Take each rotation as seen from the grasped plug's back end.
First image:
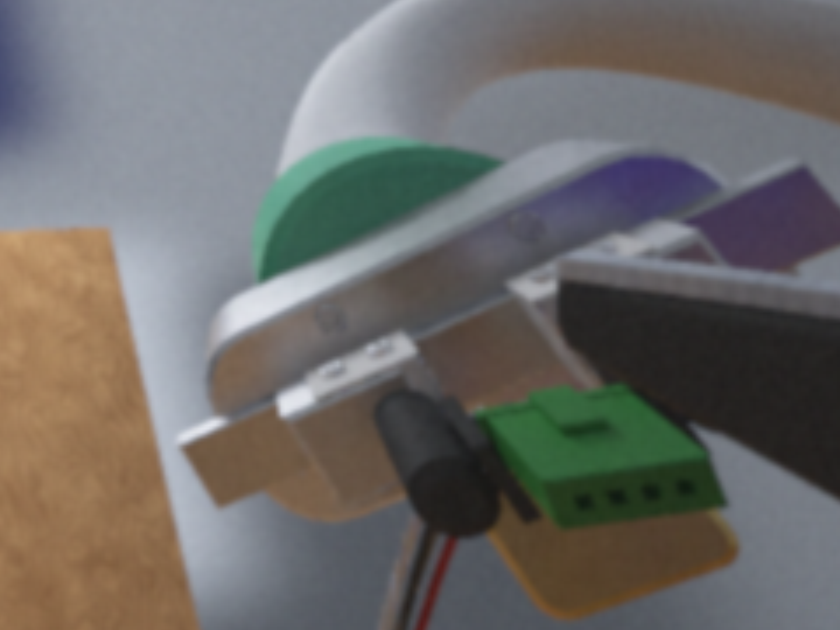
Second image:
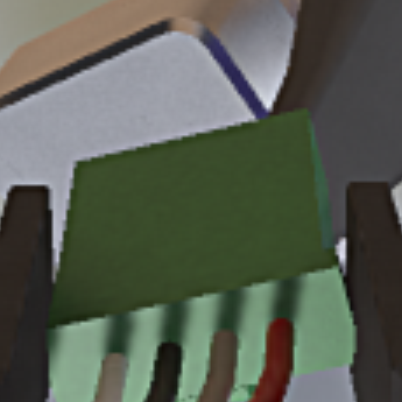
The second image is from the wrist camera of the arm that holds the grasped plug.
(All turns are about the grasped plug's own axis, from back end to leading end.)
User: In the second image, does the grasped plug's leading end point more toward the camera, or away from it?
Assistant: Away
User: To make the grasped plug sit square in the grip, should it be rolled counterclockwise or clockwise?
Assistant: Clockwise
